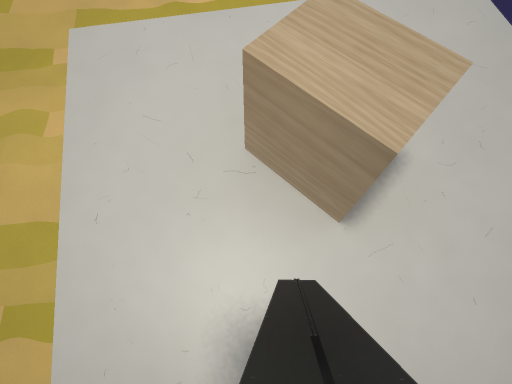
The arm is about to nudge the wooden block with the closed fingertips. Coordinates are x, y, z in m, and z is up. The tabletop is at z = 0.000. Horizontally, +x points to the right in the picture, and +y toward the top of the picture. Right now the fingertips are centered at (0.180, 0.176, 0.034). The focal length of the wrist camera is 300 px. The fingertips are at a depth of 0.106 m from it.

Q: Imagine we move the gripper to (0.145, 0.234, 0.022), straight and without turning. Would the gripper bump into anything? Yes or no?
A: No

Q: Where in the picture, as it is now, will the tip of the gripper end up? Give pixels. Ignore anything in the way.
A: (211, 166)

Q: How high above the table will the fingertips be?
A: 0.022 m
